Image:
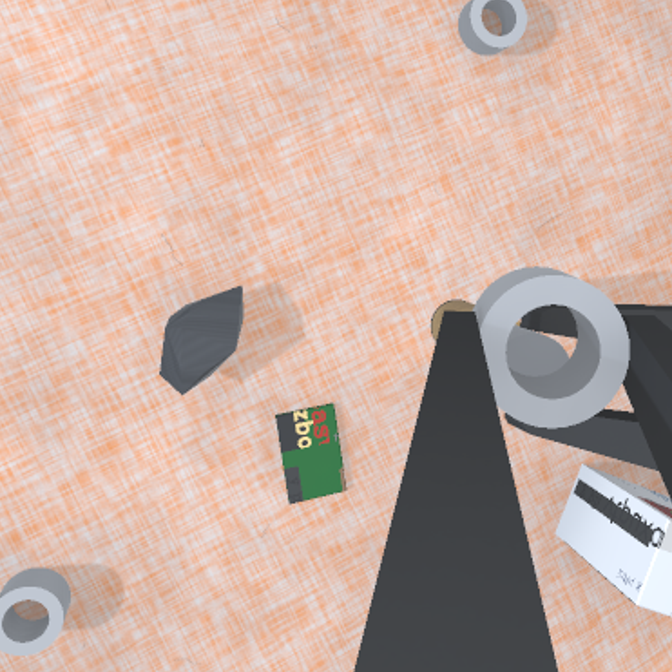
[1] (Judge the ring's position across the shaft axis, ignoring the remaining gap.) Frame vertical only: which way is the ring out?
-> Toward the top

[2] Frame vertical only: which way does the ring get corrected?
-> Toward the bottom

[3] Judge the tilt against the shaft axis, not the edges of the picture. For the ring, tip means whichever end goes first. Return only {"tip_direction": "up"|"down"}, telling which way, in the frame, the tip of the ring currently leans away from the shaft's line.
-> {"tip_direction": "up"}

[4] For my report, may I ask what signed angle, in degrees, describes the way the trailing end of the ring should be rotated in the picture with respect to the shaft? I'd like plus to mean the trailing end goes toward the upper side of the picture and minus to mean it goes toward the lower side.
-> +5°

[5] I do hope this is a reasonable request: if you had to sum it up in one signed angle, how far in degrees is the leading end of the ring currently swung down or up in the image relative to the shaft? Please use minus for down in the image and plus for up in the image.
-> +5°
